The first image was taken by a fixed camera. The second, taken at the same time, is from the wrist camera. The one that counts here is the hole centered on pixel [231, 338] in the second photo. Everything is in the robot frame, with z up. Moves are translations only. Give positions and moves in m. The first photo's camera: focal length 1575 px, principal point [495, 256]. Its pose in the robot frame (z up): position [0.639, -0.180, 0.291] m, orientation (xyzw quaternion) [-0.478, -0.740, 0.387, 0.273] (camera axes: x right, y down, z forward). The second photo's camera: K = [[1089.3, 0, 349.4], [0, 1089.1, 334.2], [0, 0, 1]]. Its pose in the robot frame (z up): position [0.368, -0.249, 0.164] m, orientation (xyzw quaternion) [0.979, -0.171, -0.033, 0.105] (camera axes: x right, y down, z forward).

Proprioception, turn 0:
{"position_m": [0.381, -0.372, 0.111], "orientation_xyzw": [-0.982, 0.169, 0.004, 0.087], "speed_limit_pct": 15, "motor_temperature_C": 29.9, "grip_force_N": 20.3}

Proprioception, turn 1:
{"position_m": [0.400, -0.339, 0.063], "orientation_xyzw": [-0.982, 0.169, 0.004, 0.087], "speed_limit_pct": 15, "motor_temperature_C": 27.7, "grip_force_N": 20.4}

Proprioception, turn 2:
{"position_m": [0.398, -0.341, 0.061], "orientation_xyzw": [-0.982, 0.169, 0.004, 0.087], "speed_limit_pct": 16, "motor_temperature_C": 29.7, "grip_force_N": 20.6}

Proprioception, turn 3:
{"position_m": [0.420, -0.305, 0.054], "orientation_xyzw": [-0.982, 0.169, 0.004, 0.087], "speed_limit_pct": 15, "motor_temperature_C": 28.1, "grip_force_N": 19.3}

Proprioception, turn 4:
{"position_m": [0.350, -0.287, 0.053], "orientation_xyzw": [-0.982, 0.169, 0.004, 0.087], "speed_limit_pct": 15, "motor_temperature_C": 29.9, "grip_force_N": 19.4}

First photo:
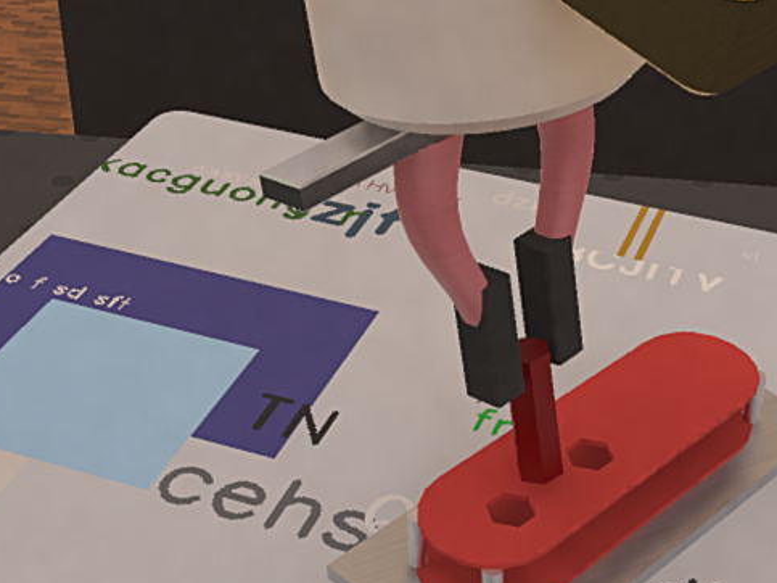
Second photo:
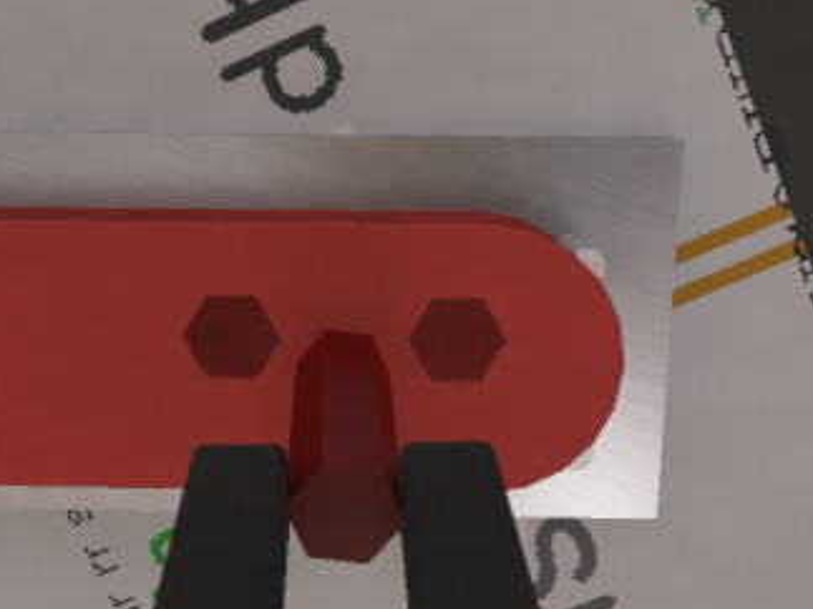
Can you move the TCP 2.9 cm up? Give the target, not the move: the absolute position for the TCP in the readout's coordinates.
[0.350, -0.287, 0.082]
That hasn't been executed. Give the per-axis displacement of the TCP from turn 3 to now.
[-0.070, 0.018, -0.001]
